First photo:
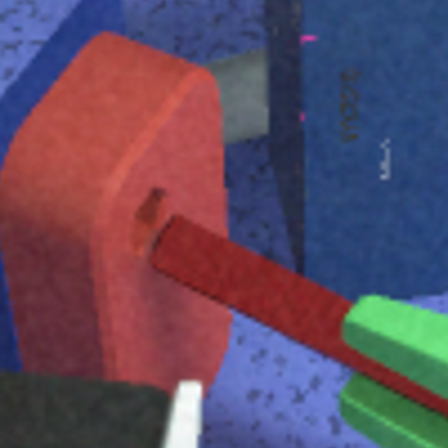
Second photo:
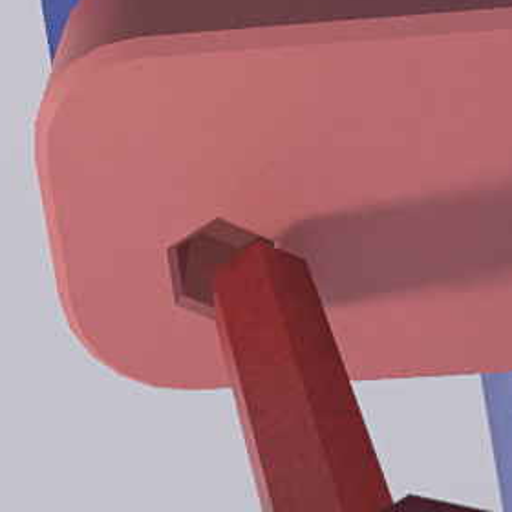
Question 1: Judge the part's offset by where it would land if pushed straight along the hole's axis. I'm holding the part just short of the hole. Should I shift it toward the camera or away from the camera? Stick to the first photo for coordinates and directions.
I should shift it toward the camera.
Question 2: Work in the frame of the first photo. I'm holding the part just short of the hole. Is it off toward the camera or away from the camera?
It's off away from the camera.
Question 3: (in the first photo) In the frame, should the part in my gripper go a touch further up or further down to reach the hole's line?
up
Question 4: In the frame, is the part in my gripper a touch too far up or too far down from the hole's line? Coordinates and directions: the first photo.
down
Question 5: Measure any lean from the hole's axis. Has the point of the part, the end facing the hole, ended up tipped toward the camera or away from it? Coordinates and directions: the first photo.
Toward the camera
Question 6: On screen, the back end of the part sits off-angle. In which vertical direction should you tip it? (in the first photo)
Up
